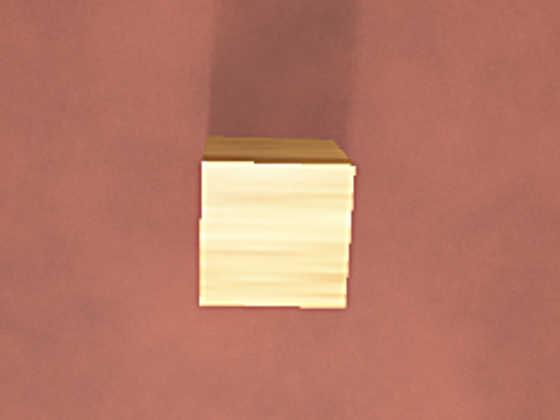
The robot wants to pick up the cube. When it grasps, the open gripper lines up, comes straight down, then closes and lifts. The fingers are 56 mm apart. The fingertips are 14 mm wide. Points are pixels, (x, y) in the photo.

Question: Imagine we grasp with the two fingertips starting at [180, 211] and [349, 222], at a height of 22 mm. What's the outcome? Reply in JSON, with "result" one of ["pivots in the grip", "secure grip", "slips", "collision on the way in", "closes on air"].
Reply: {"result": "secure grip"}
